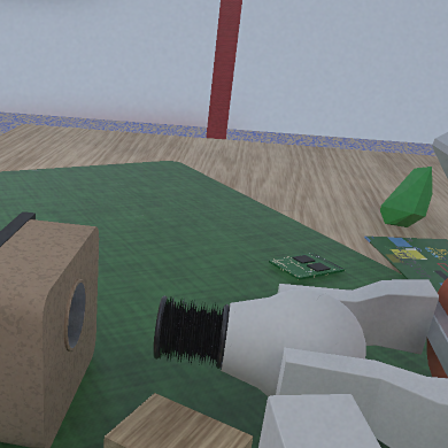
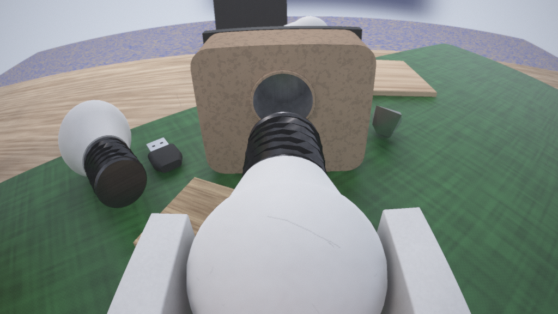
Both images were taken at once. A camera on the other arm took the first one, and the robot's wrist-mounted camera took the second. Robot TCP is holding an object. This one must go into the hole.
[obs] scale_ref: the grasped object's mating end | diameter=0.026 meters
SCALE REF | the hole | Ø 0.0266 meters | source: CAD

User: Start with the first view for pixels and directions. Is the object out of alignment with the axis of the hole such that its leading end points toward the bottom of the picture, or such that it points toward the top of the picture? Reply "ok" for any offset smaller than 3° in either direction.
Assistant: ok
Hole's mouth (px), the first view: (77, 315)
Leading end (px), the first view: (158, 326)
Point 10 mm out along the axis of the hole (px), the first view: (101, 318)
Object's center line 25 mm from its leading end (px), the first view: (222, 336)
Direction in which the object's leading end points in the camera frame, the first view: [-0.97, -0.13, 0.19]
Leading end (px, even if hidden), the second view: (284, 142)
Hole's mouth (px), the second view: (282, 101)
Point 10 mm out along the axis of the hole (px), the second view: (283, 112)
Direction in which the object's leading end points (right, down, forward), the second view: [0.00, -0.59, 0.81]
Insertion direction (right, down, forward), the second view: [0.00, -0.58, 0.81]
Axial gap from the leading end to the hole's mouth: 32.8 mm
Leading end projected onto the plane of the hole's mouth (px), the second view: (283, 102)
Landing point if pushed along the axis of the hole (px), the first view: (77, 315)
